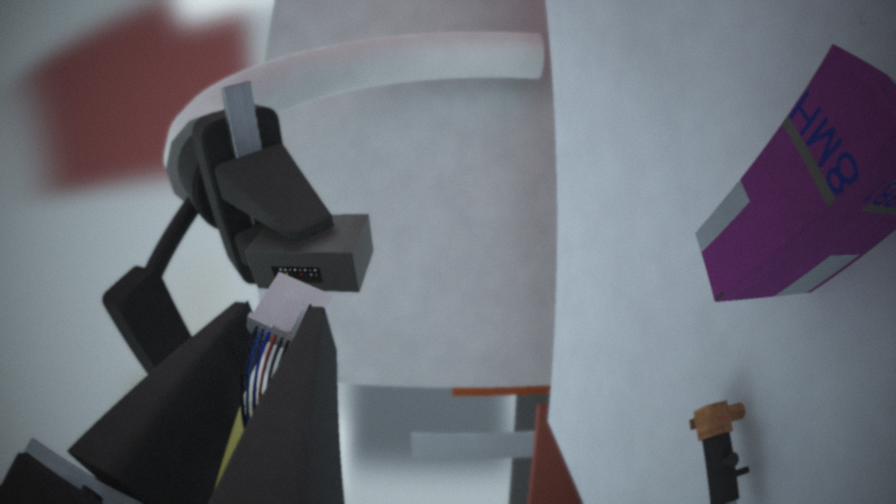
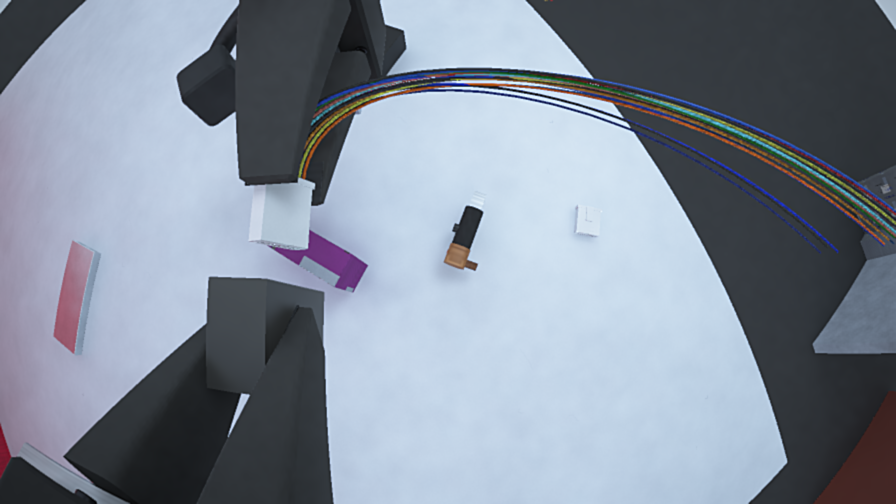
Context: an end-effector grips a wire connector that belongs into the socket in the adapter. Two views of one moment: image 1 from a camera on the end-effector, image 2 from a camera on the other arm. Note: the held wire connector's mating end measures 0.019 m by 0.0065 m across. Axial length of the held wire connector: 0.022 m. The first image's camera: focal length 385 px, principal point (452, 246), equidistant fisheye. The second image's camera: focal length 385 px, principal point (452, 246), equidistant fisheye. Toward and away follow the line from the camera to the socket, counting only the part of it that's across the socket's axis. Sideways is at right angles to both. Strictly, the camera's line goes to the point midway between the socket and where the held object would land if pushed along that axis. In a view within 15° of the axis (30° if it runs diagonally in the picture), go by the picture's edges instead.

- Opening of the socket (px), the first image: (296, 274)
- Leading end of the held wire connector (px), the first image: (304, 289)
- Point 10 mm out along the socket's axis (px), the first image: (287, 292)
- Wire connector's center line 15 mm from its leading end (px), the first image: (287, 321)
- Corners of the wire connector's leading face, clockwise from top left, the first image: (279, 271), (333, 294), (328, 307), (276, 285)
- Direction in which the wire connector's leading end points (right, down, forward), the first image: [0.06, -0.54, 0.84]
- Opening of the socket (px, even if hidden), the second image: (274, 284)
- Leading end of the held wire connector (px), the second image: (278, 245)
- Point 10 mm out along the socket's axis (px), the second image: (276, 249)
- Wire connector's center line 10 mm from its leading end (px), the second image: (281, 214)
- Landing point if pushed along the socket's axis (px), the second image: (276, 287)
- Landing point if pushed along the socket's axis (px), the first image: (315, 267)

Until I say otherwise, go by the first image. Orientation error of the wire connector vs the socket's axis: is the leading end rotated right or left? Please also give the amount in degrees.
2 degrees right

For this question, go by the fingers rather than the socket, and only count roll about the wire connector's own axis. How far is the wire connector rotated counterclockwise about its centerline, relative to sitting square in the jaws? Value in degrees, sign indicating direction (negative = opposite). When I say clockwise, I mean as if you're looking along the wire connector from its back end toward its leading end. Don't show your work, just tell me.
-26

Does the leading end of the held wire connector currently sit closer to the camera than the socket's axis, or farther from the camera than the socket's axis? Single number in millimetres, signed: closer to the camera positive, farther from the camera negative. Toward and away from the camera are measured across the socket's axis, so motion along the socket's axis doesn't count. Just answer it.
7.8

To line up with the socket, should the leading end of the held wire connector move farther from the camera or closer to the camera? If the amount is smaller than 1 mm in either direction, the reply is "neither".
Farther

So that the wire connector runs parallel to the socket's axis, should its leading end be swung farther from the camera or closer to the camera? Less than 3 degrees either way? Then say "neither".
neither

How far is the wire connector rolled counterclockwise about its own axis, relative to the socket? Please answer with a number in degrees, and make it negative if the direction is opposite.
-26

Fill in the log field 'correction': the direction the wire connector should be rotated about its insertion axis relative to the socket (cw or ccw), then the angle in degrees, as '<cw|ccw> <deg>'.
ccw 26

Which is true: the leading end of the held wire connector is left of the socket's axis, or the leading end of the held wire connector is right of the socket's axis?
Right

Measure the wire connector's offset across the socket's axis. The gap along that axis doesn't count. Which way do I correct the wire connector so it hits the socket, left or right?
left
